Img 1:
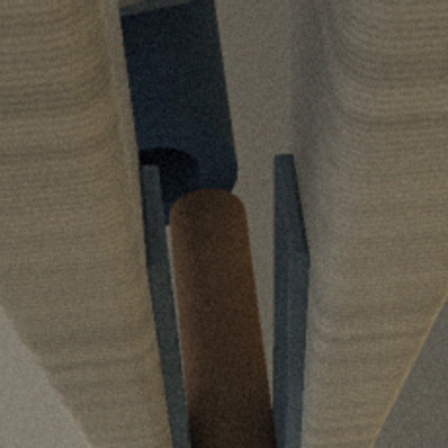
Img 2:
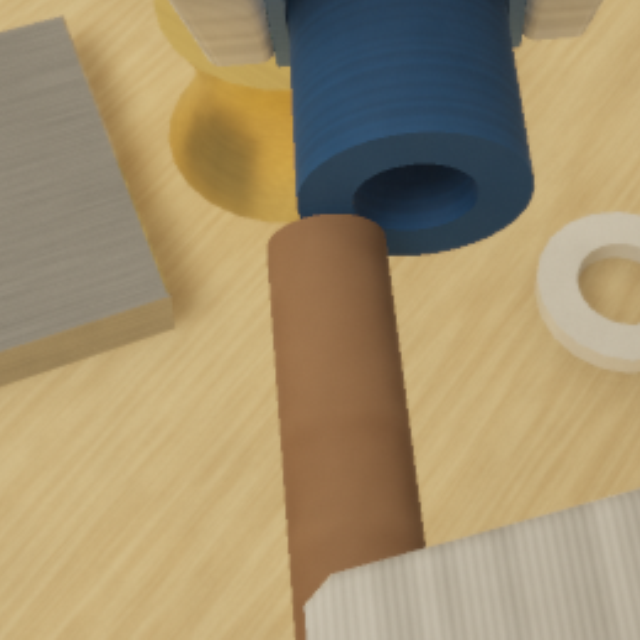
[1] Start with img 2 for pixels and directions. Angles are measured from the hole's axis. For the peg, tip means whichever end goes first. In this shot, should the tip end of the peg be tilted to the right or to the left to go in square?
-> It should be tilted to the right.
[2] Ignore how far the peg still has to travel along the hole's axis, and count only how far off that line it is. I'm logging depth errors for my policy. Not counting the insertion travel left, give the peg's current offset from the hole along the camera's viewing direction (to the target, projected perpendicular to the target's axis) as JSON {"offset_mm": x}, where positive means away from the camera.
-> {"offset_mm": 5}
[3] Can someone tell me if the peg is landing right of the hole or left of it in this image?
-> It's landing left of it.
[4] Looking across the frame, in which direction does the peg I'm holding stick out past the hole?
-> To the left.
